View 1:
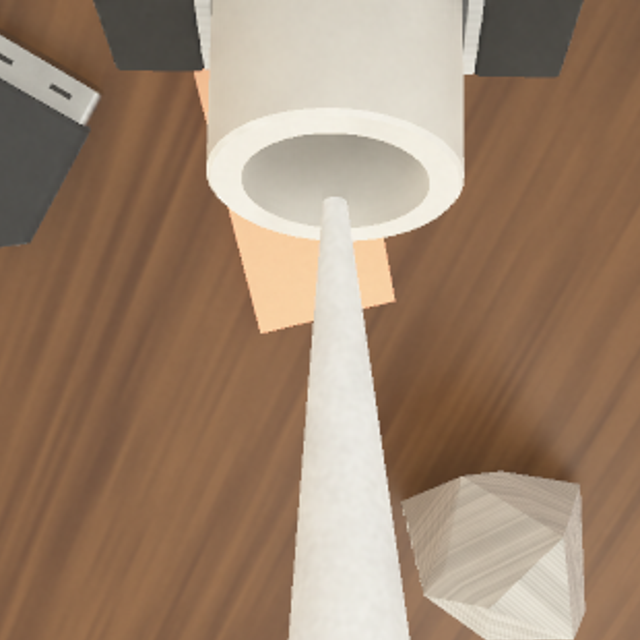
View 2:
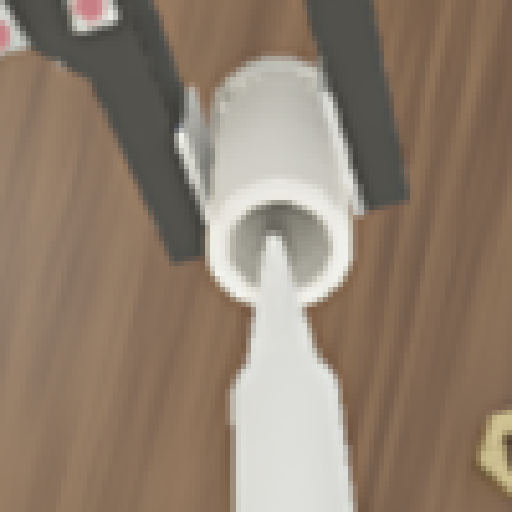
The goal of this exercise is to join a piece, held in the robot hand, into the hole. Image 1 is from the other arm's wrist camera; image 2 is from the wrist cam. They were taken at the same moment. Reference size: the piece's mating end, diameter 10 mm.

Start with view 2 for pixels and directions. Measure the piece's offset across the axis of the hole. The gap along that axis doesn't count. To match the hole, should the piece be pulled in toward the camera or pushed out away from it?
Pushed out
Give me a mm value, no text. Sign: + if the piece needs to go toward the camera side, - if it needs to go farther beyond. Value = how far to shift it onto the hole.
-3.1
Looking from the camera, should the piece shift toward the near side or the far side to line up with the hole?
Far side
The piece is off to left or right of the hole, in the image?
Left
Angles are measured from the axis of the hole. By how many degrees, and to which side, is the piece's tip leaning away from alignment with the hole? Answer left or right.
2 degrees, left
